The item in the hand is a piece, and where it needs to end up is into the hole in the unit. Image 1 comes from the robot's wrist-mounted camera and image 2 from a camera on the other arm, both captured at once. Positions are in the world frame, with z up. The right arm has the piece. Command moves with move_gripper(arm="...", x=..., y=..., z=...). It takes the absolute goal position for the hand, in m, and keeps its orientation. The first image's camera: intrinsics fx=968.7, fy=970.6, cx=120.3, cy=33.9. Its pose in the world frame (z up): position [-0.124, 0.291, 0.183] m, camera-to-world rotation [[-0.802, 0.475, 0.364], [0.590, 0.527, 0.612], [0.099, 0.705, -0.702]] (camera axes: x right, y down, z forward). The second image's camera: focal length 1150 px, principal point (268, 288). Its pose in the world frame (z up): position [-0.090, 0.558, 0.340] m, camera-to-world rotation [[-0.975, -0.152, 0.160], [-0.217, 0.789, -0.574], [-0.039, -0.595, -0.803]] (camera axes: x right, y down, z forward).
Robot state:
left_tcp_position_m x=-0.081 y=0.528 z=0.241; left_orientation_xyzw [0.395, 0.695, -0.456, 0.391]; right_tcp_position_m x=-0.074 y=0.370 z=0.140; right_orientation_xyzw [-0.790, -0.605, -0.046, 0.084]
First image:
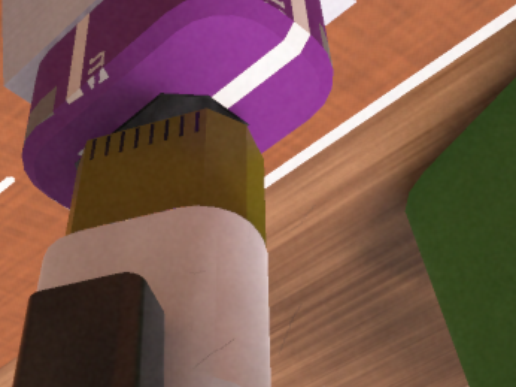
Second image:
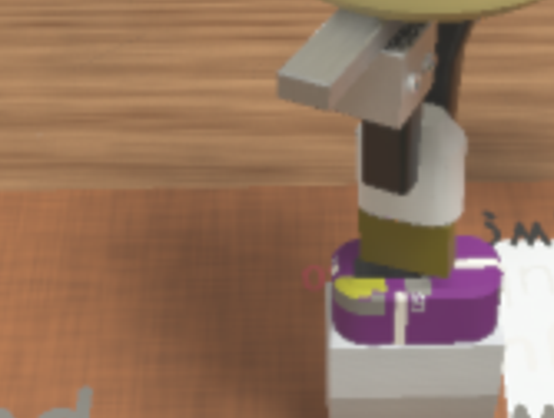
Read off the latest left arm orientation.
[0.395, 0.695, -0.456, 0.391]

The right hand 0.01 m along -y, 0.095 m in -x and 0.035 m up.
move_gripper(arm="right", x=-0.169, y=0.360, z=0.175)
